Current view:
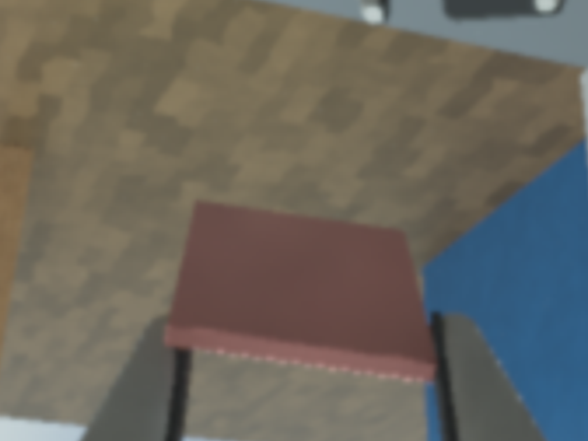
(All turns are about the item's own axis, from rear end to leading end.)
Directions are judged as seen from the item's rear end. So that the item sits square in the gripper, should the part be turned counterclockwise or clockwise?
counterclockwise

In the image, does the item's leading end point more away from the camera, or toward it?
away

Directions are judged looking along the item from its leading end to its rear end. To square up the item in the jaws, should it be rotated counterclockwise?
no

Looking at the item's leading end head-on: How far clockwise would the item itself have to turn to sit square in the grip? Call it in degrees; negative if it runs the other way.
9

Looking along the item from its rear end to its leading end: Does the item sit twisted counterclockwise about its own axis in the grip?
no
